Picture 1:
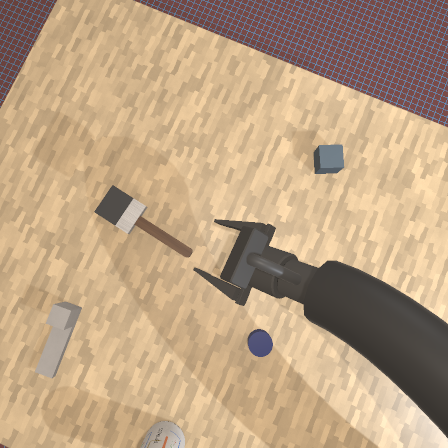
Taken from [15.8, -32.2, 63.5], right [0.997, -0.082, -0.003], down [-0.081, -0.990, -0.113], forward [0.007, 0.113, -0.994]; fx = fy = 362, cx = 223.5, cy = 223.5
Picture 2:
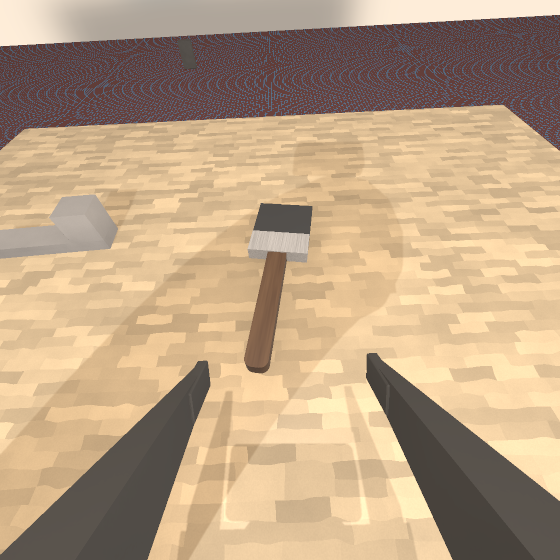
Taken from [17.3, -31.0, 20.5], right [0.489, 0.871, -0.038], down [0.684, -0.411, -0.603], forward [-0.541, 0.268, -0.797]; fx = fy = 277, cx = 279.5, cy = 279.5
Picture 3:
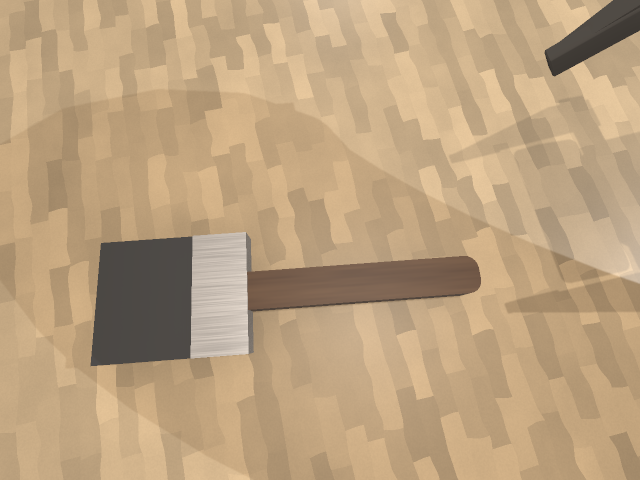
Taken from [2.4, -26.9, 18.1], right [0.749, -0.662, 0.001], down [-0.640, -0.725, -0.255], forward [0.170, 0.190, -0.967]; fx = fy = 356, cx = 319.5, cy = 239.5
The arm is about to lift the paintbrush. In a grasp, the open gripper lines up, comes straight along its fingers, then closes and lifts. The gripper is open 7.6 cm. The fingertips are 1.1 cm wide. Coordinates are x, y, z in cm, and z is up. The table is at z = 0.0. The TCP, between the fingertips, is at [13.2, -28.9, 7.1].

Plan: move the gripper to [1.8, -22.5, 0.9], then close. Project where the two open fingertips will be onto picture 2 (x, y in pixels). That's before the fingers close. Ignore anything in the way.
[245, 257] and [325, 253]

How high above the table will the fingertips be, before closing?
0.9 cm

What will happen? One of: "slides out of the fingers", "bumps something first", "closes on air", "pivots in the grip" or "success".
success

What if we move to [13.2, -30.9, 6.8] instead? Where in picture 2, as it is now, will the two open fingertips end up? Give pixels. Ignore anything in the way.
[170, 396] and [330, 389]

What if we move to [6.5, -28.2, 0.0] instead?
[209, 327] and [301, 323]

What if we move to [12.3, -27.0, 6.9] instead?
[238, 342] and [382, 335]

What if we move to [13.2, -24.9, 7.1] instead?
[280, 335] and [425, 328]

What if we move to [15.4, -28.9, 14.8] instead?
[160, 341] and [503, 325]

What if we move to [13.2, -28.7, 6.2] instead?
[215, 377] and [364, 371]

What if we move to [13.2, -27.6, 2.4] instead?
[246, 387] and [366, 382]
